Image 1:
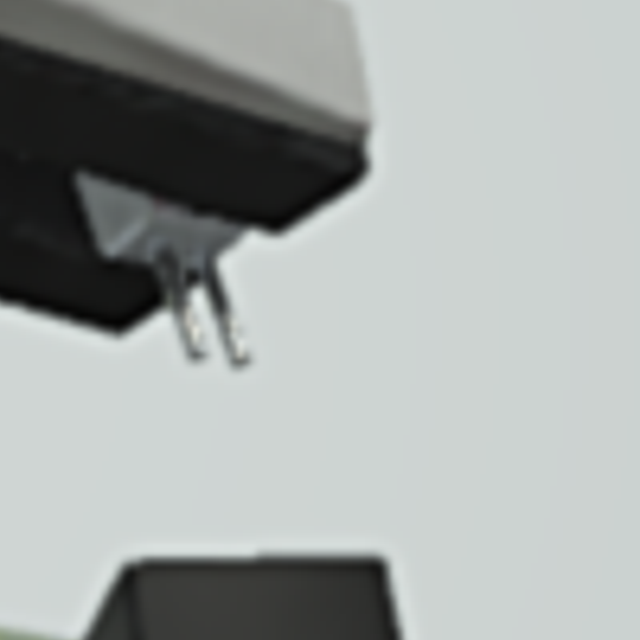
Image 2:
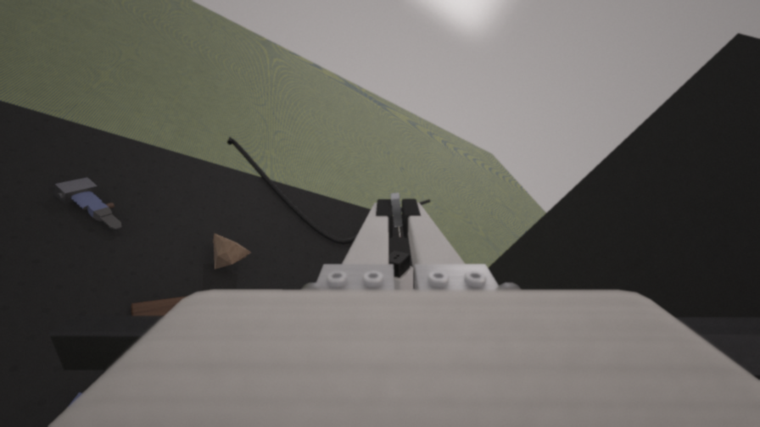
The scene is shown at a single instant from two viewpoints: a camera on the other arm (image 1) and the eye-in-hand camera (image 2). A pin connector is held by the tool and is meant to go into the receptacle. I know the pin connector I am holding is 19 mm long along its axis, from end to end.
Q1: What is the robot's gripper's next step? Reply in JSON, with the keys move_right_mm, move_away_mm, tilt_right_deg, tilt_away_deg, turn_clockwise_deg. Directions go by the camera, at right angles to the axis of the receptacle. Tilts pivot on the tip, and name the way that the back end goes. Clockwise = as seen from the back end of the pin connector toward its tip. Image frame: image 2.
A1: {"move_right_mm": -1.4, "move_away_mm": -0.3, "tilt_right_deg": 6, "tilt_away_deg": 6, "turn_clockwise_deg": 28}
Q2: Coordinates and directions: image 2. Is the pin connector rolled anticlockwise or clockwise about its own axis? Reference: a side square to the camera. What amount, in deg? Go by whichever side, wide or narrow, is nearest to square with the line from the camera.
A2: Can't tell exactly from this view: probably between 11° clockwise and 47° anticlockwise. A closer look or another angle would help.
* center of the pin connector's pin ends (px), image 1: x=219, y=359
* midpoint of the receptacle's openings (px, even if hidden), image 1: x=229, y=593
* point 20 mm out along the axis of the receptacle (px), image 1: x=160, y=182
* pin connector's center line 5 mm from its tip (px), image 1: x=185, y=262
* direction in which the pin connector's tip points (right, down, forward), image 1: [0.21, 0.85, -0.49]
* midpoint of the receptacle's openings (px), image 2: x=396, y=256
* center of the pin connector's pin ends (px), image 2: x=399, y=235
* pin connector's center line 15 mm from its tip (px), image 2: x=396, y=204
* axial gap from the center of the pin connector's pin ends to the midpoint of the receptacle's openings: 10 mm
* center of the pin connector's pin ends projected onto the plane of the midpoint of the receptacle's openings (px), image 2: x=399, y=256
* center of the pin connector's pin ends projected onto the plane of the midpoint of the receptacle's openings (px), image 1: x=258, y=582
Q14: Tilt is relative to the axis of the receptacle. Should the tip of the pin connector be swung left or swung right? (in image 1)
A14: It should be swung left.
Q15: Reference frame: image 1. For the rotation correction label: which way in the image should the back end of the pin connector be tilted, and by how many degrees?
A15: Right, 8°
